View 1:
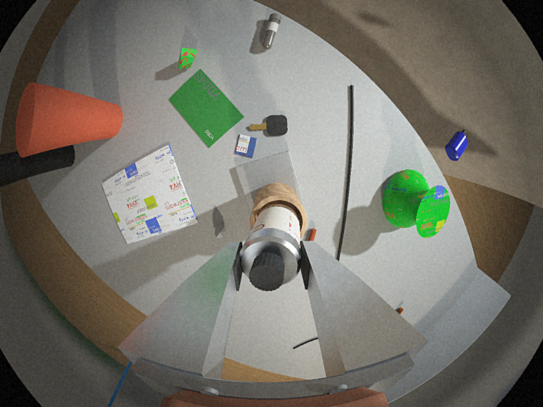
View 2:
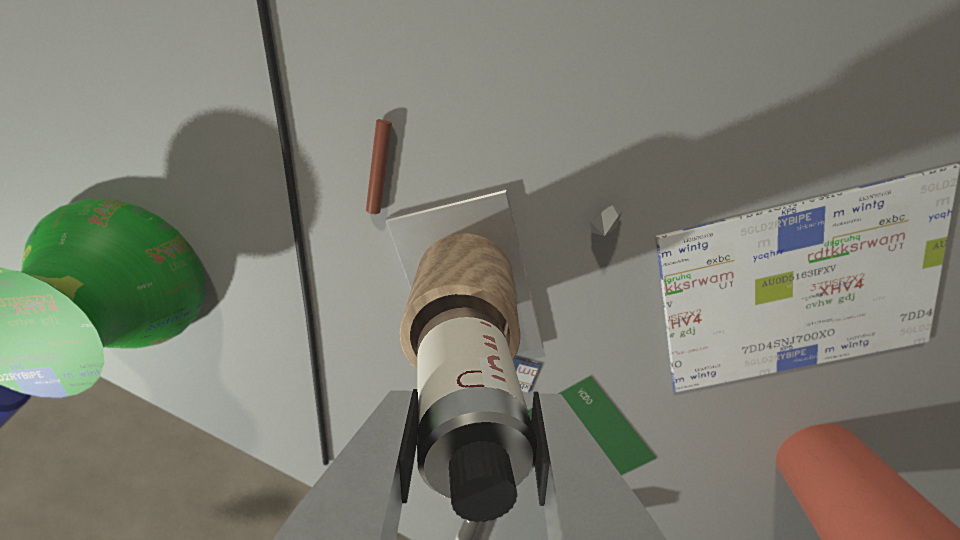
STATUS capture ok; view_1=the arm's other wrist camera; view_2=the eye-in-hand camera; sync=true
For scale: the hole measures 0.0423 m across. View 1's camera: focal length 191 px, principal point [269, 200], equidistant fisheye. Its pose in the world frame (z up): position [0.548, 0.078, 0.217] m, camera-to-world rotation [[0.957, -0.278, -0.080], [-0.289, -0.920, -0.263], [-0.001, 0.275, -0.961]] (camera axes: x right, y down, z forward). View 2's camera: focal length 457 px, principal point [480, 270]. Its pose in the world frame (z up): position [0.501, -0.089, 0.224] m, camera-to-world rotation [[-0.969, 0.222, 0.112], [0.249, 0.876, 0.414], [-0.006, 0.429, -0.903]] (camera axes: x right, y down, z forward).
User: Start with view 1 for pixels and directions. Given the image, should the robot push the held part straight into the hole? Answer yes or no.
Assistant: No. Swing the held part's back end 7° right, pivoting on its leading end. Then slide it straight in.

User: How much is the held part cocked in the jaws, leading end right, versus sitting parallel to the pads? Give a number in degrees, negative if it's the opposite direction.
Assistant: 7
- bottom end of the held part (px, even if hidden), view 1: [278, 223]
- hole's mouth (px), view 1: [278, 223]
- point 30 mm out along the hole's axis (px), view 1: [280, 239]
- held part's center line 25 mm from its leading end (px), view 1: [275, 236]
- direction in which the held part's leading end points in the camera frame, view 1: [0.13, -0.28, 0.95]
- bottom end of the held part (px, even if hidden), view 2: [461, 343]
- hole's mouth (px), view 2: [460, 338]
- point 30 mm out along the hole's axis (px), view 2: [456, 385]
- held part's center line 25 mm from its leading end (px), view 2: [467, 381]
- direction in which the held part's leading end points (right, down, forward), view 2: [-0.12, -0.43, 0.90]
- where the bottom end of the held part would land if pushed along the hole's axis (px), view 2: [461, 340]
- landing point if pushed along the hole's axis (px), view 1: [278, 222]

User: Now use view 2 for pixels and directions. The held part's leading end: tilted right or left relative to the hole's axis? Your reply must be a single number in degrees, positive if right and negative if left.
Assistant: -7

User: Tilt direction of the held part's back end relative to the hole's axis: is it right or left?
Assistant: right
